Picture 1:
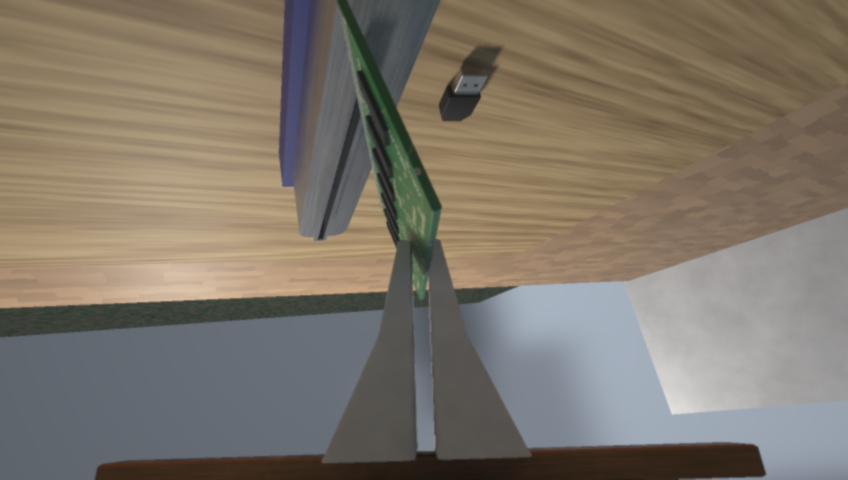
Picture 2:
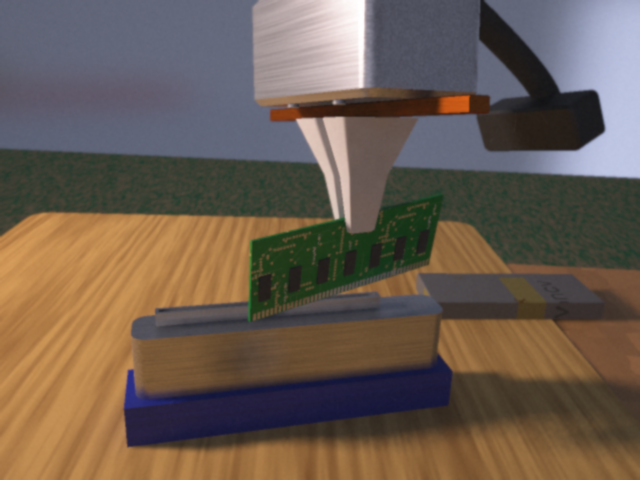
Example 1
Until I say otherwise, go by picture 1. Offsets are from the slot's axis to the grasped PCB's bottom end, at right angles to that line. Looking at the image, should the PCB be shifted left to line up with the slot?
Yes
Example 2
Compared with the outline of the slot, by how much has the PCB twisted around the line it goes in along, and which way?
Anticlockwise, 19°.
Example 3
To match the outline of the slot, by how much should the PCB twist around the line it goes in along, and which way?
Clockwise, 19°.
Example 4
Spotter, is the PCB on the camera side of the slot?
Yes
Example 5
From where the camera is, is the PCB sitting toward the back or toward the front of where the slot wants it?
front
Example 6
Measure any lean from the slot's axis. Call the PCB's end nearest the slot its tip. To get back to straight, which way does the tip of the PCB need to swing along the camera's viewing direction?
Away from the camera
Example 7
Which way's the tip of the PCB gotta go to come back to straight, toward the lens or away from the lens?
Away
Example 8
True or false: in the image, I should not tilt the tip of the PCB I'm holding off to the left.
True
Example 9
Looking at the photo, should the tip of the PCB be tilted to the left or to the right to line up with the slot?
To the right.
